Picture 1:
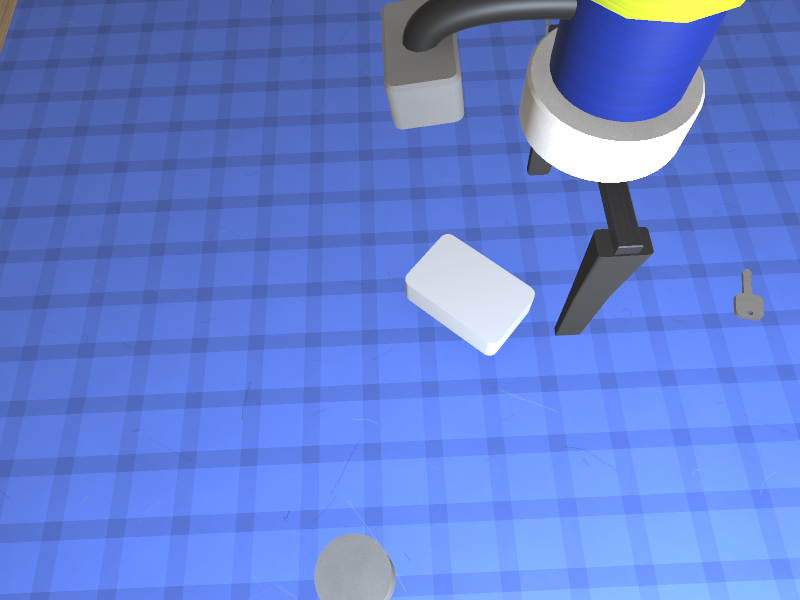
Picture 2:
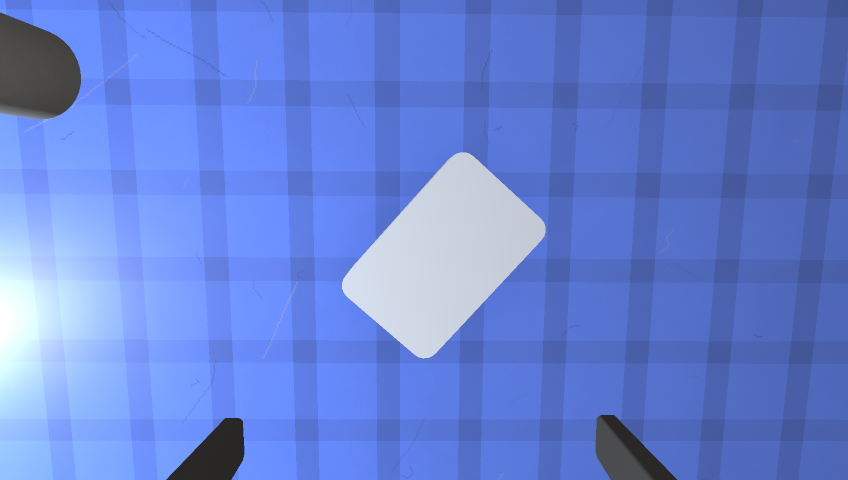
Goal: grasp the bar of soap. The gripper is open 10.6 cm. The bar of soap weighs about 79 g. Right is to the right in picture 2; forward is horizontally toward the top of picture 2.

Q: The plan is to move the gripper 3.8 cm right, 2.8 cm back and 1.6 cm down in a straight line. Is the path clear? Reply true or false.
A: true
